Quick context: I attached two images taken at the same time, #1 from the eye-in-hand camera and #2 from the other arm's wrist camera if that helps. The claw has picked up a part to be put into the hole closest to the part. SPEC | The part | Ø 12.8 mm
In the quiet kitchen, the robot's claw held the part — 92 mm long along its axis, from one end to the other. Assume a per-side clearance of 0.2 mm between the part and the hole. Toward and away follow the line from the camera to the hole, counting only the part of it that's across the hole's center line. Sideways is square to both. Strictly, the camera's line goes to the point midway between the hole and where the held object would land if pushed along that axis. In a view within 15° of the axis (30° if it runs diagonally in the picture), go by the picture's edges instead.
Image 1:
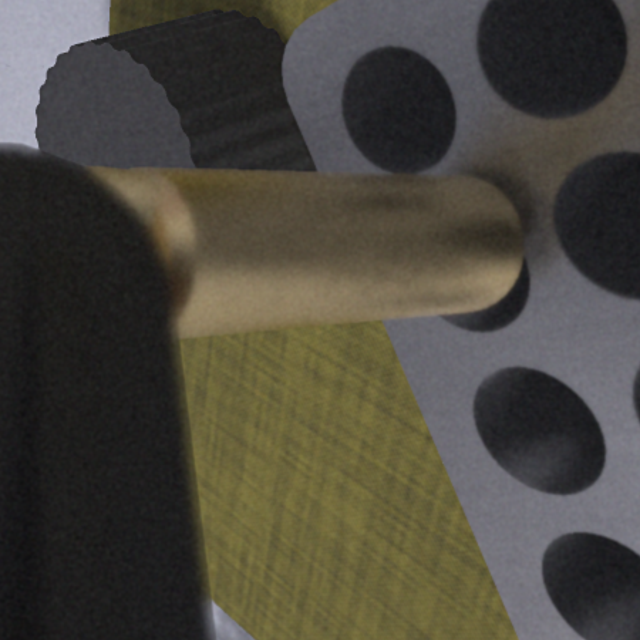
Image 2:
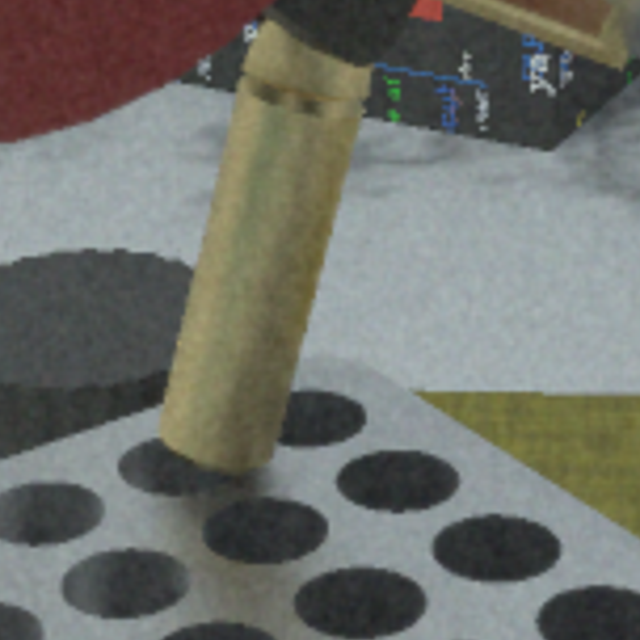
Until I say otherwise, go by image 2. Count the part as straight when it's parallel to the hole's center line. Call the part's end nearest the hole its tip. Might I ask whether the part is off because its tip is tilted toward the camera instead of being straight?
Yes
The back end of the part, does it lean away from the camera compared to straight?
Yes
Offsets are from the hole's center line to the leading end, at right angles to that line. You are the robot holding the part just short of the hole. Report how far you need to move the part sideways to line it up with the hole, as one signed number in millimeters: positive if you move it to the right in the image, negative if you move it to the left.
-3.8 mm
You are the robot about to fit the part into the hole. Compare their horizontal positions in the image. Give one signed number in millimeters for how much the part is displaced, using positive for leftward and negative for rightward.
-3.8 mm
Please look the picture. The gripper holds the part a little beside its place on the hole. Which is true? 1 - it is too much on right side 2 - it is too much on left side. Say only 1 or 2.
1
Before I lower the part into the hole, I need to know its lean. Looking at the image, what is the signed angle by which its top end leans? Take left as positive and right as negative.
-15.3°
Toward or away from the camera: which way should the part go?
Away from the camera
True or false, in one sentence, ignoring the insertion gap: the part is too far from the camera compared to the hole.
False, it is not too far from the camera.
